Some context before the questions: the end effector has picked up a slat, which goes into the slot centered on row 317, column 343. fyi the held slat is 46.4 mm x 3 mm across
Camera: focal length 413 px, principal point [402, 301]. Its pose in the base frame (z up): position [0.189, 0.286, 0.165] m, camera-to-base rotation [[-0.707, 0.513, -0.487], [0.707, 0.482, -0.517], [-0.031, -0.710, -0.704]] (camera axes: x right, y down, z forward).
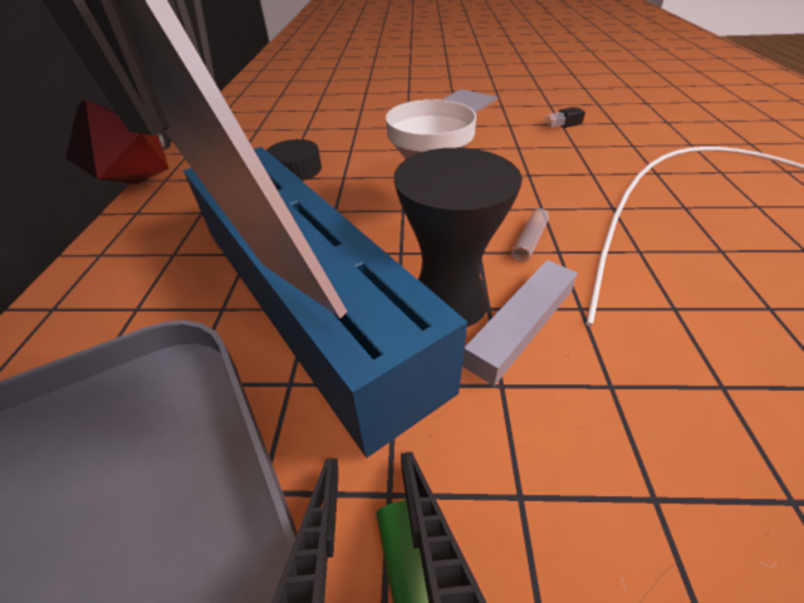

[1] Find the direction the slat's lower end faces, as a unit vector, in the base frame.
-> [-0.22, 0.09, -0.97]
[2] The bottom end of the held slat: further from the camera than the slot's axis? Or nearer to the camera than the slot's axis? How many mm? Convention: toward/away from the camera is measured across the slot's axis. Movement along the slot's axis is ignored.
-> 1.2 mm nearer
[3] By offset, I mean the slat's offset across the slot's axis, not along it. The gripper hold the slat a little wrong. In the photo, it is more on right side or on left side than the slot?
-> Left side
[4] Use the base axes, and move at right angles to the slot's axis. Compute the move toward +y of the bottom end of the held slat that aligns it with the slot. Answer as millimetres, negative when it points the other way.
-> 4.7
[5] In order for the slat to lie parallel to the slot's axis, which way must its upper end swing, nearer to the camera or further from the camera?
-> further
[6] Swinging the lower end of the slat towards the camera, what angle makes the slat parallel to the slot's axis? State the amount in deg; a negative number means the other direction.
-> 2
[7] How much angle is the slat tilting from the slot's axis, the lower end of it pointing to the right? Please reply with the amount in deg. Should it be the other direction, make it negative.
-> 14
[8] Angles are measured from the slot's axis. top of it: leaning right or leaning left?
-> left
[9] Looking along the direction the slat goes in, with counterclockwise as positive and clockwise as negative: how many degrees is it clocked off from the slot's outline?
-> 10°
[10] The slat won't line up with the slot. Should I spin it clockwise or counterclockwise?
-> Spin it 10° clockwise.
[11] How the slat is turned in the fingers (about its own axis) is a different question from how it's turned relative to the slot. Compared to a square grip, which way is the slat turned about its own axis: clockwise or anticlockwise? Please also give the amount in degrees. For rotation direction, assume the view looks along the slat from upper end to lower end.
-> 18 degrees clockwise
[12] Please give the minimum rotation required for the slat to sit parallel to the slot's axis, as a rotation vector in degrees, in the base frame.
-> [-5, -13, 0]
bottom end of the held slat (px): [301, 286]
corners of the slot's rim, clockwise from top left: [310, 286], [318, 283], [381, 353], [373, 358]
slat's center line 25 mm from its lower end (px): [264, 231]
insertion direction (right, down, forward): [0.03, 0.71, 0.70]
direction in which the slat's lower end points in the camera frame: [0.25, 0.62, 0.75]
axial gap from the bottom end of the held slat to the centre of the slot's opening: 21.0 mm
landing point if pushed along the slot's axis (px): [312, 327]
